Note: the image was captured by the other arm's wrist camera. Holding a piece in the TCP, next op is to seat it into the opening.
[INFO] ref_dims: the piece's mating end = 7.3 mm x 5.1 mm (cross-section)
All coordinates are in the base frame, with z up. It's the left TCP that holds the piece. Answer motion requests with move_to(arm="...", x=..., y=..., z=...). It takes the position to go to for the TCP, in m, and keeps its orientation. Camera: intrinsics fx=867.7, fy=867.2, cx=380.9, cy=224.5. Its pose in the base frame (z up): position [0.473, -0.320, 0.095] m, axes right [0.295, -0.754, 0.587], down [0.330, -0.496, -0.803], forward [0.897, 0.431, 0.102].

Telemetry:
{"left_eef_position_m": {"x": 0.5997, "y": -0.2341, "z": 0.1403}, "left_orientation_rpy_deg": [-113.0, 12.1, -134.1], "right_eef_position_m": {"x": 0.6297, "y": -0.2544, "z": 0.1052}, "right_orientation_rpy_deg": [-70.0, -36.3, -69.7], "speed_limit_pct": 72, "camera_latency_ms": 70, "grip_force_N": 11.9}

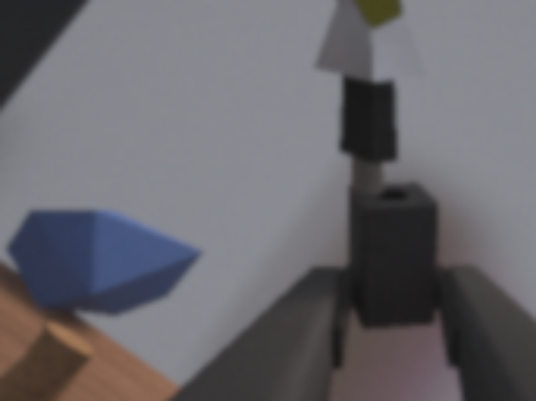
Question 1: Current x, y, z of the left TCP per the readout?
{"x": 0.5997, "y": -0.2341, "z": 0.1403}
